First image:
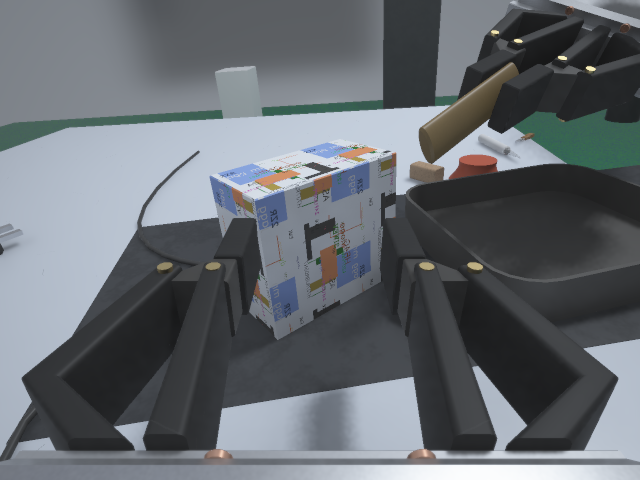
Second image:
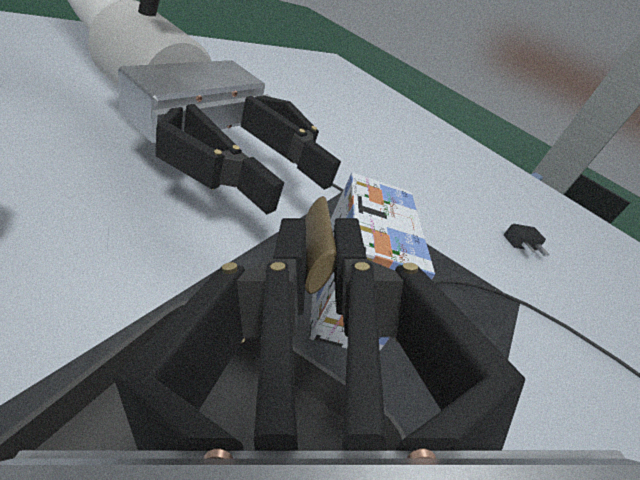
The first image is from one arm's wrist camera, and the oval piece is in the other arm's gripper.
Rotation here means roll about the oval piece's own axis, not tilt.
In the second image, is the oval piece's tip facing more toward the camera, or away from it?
away

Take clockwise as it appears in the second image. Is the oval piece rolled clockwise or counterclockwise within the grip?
clockwise

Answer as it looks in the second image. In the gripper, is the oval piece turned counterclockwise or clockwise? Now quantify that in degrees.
clockwise, 28°

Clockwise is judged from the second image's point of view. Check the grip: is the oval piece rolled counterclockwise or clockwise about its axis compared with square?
clockwise

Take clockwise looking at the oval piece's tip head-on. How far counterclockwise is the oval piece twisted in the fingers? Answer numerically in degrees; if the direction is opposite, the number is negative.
28
